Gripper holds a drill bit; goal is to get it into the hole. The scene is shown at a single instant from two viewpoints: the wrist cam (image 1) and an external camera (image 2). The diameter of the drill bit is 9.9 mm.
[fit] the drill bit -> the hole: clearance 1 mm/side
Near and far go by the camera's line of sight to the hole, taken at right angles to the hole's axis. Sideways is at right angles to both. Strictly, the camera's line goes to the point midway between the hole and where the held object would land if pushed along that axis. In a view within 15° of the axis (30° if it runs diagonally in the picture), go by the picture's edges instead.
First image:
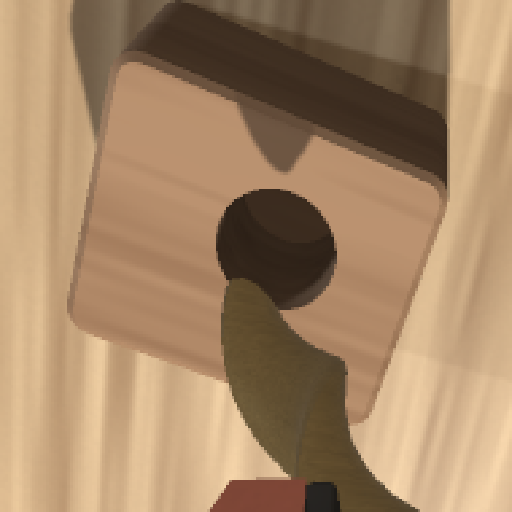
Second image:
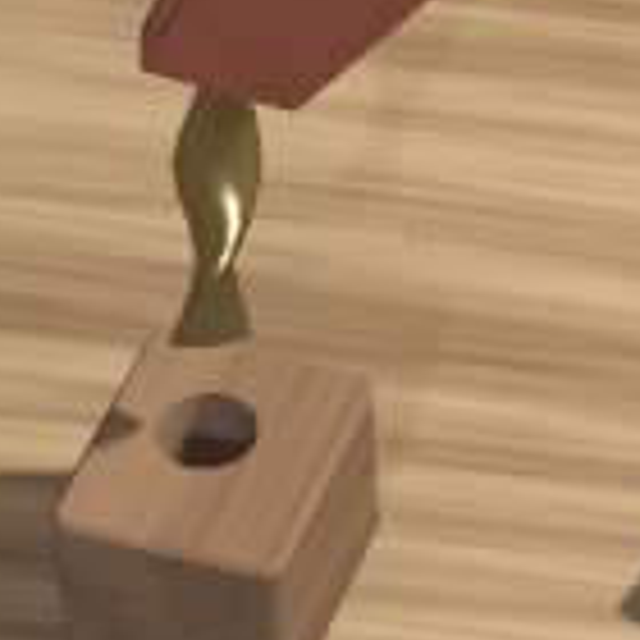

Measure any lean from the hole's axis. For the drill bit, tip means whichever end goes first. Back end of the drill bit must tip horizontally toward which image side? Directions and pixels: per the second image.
Left
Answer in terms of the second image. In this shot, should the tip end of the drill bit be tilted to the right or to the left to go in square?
It should be tilted to the right.
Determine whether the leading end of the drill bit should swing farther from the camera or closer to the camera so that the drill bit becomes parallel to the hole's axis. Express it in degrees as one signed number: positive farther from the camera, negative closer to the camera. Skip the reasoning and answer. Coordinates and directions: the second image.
20
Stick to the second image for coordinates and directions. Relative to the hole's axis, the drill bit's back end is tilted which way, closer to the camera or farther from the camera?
Farther
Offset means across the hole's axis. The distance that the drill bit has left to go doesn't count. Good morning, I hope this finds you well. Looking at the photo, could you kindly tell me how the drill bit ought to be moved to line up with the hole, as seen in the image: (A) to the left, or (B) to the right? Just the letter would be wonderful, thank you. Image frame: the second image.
A
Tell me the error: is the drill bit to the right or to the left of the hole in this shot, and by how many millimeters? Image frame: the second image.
To the right, 1.3 millimeters
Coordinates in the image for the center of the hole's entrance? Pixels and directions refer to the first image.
(276, 251)
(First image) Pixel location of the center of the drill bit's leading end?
(259, 324)
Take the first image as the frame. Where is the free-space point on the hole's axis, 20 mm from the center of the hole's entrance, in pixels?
(251, 330)
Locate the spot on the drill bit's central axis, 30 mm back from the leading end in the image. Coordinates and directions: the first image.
(355, 506)
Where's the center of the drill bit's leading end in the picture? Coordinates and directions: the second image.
(210, 337)
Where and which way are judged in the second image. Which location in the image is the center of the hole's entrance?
(206, 430)
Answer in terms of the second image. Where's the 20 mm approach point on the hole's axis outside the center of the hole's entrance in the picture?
(196, 310)
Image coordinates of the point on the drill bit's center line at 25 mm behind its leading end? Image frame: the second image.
(218, 136)
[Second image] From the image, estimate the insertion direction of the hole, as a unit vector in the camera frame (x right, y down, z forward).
[-0.06, 0.74, 0.67]
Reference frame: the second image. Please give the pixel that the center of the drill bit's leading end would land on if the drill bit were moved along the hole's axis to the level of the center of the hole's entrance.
(218, 430)
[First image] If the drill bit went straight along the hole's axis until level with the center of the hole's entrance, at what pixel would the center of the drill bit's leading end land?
(277, 264)
